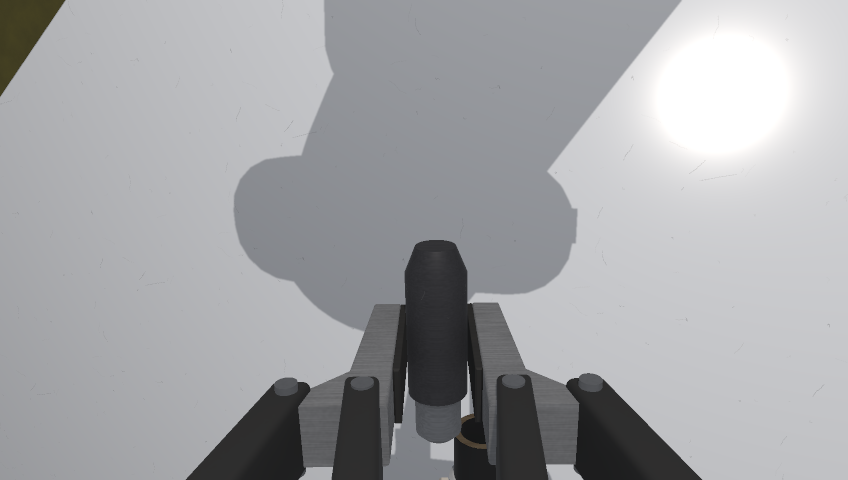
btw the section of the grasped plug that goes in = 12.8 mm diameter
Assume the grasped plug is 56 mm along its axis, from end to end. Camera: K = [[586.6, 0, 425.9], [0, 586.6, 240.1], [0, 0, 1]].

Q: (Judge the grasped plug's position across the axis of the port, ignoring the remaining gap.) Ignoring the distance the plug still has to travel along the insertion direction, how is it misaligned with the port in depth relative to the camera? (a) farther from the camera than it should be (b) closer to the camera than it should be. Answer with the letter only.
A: b
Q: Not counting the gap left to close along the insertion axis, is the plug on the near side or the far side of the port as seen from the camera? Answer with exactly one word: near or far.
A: near
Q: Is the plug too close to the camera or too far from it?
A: Too close
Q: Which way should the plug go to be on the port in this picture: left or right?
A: right
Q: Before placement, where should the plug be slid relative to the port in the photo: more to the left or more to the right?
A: It should be slid more to the right.
